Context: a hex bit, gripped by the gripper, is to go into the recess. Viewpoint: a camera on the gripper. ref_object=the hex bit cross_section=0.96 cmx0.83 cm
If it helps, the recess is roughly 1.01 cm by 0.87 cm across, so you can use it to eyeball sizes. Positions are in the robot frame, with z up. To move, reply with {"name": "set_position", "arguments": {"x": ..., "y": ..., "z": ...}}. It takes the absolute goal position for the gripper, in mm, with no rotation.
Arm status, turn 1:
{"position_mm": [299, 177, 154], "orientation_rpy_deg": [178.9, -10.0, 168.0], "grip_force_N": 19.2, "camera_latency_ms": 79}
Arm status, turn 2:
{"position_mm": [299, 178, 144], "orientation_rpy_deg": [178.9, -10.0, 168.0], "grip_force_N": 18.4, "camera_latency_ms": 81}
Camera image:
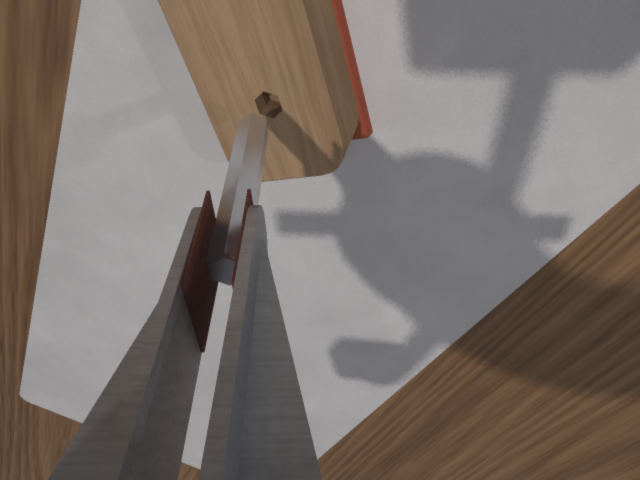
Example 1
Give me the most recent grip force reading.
18.4 N
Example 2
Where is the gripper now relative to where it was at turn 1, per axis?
[0, 1, -10]
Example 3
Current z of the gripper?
144
